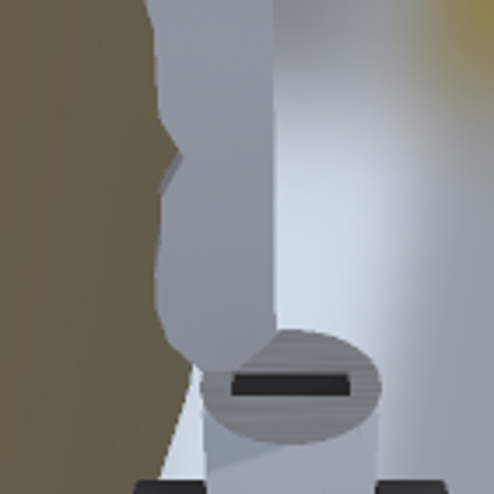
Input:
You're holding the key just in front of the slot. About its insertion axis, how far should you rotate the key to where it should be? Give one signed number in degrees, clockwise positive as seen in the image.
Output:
+5°
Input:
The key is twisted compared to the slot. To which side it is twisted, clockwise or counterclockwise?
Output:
Counterclockwise
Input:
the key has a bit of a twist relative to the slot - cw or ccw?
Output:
ccw
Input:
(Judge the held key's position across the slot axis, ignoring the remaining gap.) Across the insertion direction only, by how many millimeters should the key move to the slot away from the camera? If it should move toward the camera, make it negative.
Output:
+3.0 mm
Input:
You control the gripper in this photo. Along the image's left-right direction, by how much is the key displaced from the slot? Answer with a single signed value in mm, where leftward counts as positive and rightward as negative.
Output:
+5.8 mm
